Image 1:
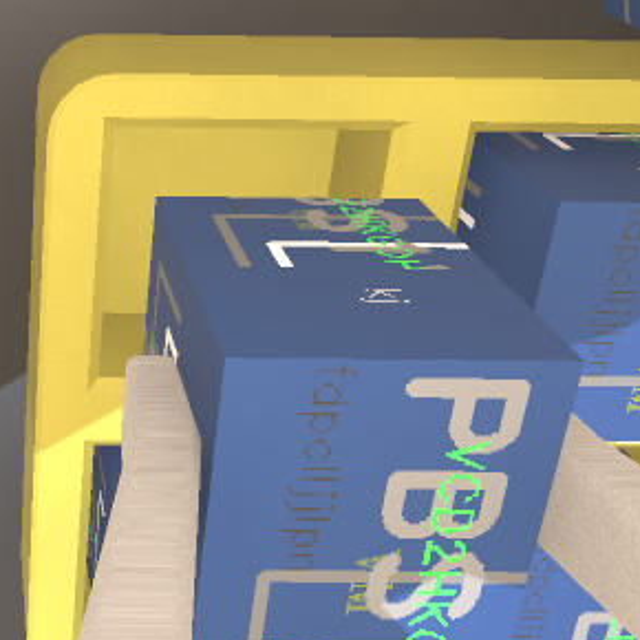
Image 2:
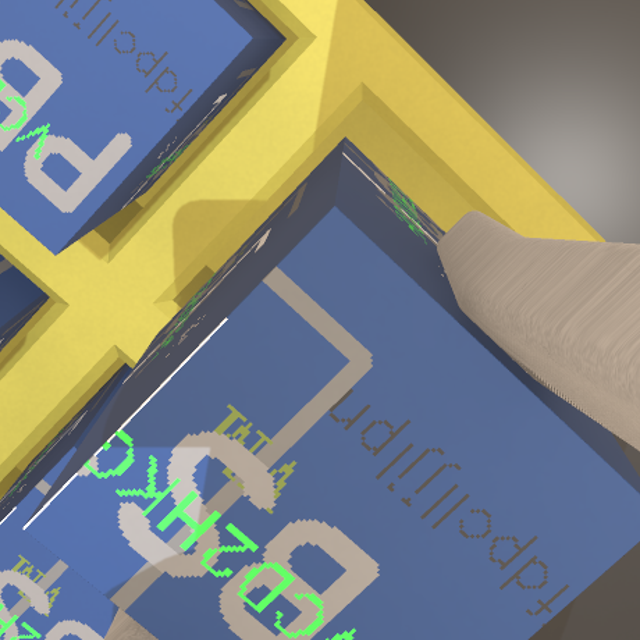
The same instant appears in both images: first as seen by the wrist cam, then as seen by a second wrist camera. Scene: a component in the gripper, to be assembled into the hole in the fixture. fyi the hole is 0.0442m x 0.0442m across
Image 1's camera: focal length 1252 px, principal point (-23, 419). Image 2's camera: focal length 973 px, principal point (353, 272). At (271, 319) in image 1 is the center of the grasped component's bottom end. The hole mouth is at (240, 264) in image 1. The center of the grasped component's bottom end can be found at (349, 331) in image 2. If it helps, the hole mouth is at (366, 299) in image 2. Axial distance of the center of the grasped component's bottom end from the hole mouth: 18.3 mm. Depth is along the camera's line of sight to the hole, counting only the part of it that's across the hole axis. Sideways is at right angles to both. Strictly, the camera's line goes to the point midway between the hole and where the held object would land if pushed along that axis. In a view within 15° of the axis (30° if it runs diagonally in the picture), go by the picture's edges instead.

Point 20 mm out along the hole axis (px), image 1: (266, 311)
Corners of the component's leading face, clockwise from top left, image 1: (155, 196), (418, 199), (376, 430), (136, 428)
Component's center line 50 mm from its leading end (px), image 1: (361, 486)
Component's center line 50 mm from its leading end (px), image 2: (344, 492)
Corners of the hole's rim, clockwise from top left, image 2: (362, 100), (563, 296), (369, 481), (170, 303)
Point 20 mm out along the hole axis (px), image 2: (366, 337)
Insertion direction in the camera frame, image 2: [0.01, -0.23, 0.97]
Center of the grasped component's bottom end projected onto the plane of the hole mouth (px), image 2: (351, 297)
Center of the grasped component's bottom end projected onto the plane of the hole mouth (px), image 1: (247, 275)
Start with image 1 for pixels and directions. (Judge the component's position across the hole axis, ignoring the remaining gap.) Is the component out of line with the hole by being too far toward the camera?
No
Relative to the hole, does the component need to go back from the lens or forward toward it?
Forward toward the lens, 2 mm.
